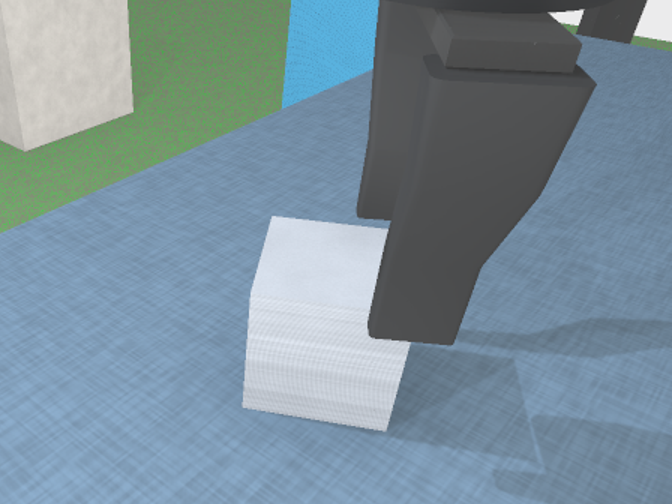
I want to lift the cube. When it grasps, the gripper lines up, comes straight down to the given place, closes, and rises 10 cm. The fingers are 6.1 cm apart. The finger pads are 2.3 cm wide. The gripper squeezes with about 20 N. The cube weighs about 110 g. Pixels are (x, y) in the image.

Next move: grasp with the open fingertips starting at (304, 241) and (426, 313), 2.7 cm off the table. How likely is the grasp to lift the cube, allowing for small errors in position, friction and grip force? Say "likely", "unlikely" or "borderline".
unlikely
